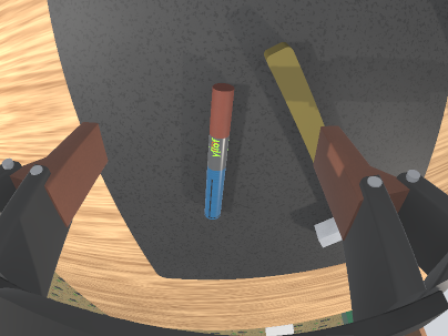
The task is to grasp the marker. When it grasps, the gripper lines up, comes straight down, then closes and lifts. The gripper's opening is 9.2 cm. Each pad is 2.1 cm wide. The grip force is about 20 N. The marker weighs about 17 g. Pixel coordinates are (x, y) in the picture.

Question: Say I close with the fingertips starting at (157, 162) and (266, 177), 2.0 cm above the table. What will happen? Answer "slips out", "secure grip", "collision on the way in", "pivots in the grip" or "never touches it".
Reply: never touches it
